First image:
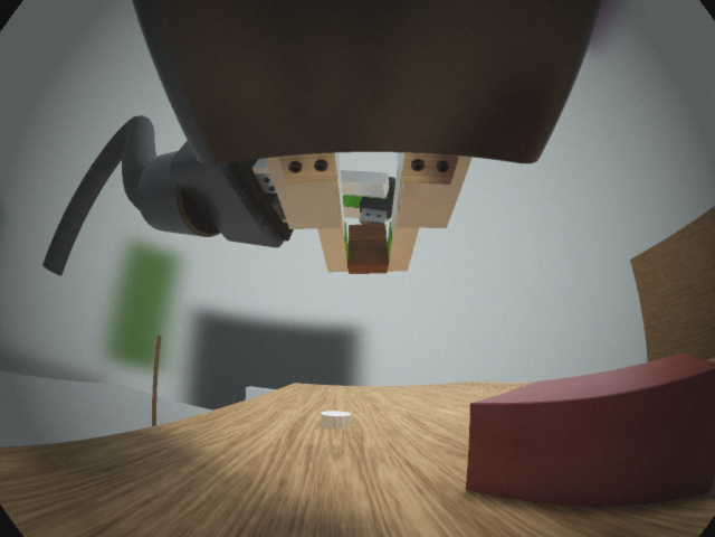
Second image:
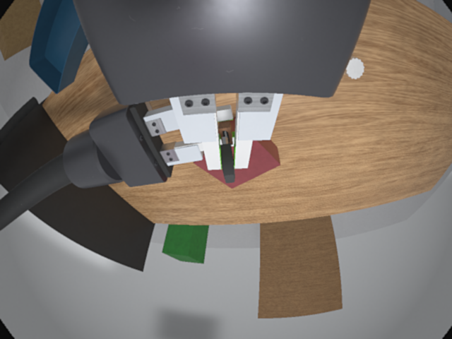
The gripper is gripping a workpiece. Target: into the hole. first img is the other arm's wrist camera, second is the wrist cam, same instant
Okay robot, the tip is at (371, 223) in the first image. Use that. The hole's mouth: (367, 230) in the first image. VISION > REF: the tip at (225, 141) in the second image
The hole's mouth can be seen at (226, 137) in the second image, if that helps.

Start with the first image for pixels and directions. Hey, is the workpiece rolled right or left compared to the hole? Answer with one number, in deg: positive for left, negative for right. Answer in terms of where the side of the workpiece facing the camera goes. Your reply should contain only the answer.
+3
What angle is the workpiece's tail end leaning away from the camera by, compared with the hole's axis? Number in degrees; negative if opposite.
+2
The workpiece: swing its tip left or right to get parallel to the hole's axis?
Right
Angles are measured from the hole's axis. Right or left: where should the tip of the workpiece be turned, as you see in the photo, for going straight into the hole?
right
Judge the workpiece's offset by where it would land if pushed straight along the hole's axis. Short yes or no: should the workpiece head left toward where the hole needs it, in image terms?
Yes
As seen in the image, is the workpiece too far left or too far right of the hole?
Too far right
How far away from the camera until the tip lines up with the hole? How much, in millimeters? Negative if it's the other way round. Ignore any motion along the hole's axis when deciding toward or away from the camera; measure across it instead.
+1.1
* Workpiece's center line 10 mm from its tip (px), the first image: (375, 210)
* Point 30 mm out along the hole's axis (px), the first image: (366, 190)
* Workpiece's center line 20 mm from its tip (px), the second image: (227, 160)
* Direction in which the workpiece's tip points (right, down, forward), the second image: [-0.10, -0.86, 0.49]
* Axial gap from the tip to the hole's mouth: 3.2 mm
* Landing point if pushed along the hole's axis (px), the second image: (225, 139)
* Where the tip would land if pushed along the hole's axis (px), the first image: (371, 228)
